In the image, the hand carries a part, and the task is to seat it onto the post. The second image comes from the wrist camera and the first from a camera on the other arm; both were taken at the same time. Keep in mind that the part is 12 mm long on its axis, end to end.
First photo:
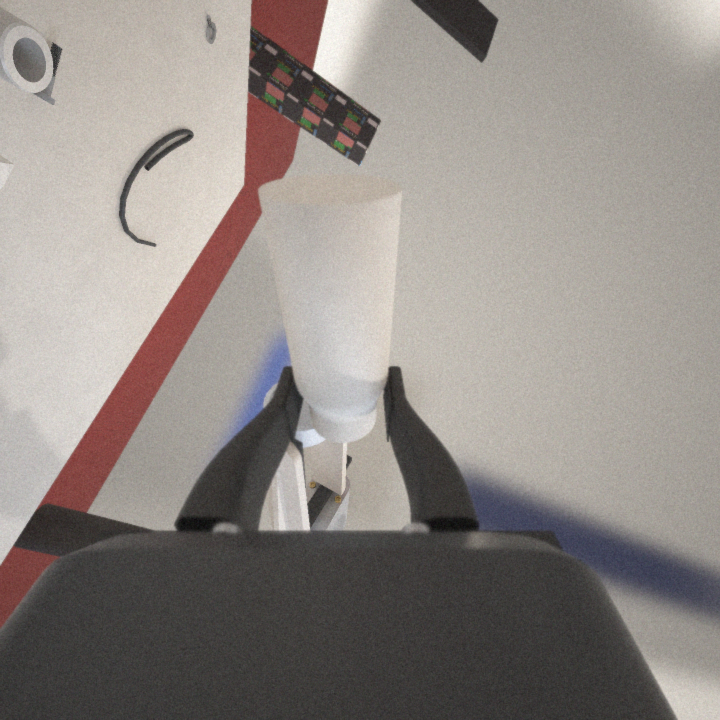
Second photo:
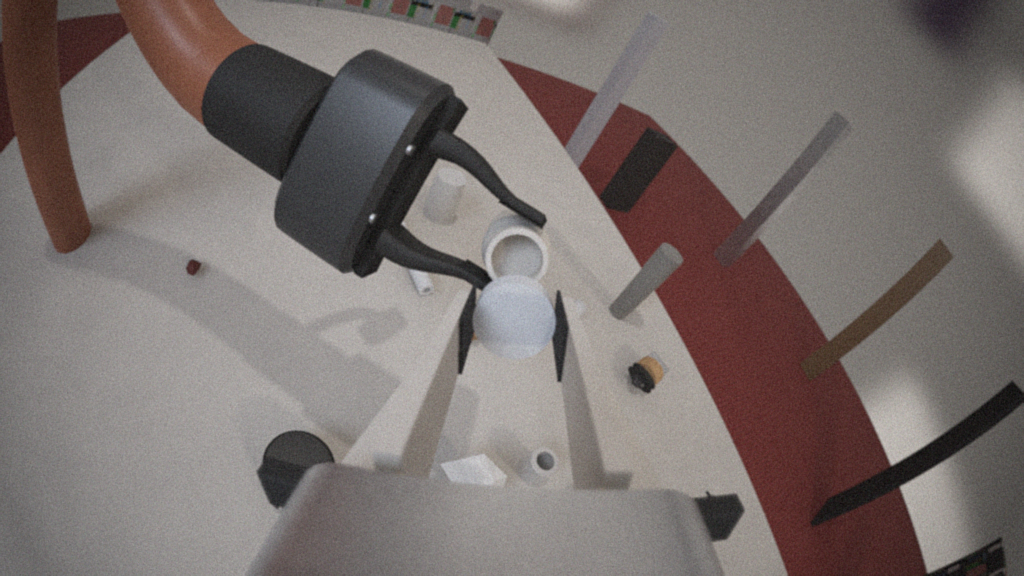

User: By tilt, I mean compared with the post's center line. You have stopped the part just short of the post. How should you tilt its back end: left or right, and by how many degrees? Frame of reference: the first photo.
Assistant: Right, 4°
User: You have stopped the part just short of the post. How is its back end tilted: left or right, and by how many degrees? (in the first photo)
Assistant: Left, 4°
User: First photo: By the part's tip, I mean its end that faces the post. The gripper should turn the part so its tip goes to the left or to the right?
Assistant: So the tip goes to the left.
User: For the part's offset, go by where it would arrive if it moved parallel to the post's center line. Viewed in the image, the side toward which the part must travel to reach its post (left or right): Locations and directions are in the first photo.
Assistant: Right
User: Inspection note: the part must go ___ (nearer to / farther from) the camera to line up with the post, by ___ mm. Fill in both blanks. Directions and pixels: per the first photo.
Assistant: Nearer to, 14.3 mm
